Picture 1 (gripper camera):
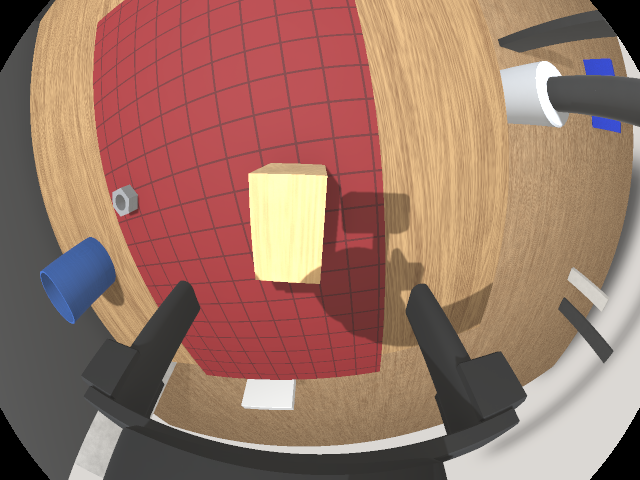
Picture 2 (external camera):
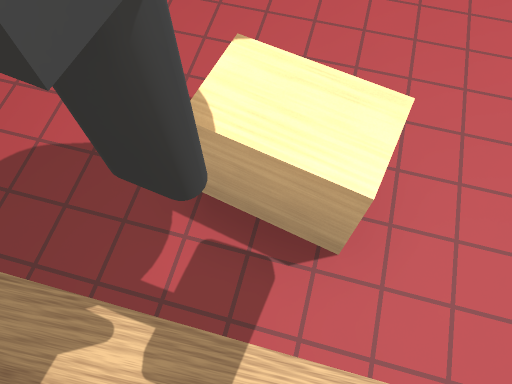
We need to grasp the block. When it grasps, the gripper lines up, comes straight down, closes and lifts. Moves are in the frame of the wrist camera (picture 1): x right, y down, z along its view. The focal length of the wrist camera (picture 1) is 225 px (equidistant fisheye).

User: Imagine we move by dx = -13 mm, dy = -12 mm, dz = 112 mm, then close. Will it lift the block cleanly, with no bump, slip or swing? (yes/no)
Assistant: yes

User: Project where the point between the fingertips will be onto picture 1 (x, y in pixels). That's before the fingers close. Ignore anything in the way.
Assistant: (295, 258)

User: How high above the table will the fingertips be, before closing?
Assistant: 22 mm

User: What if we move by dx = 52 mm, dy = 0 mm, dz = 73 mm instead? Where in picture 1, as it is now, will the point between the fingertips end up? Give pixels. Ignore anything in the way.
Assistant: (372, 277)

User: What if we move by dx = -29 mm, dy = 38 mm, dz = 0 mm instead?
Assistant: (245, 368)

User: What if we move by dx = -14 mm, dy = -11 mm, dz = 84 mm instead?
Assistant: (290, 262)

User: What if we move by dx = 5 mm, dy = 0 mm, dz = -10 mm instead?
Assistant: (308, 310)
